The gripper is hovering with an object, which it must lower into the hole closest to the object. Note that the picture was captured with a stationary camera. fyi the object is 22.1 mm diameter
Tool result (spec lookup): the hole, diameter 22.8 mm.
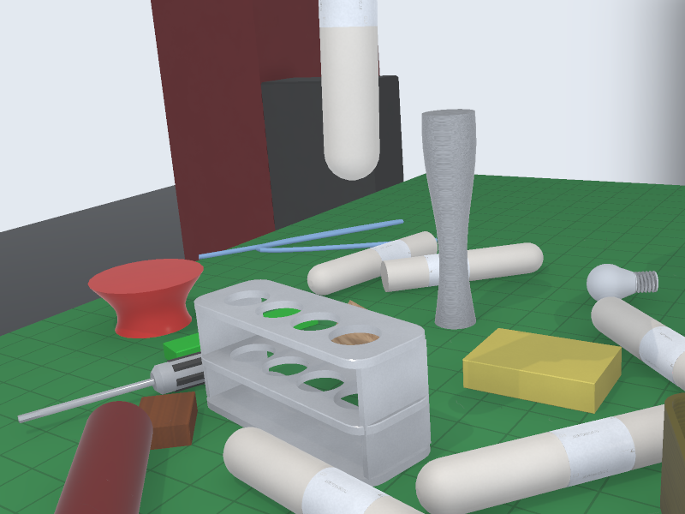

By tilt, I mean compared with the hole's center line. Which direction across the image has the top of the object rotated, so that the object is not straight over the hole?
Right
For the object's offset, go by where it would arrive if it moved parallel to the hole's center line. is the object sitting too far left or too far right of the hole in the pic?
too far right
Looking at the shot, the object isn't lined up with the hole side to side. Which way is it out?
Right
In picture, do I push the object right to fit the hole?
No
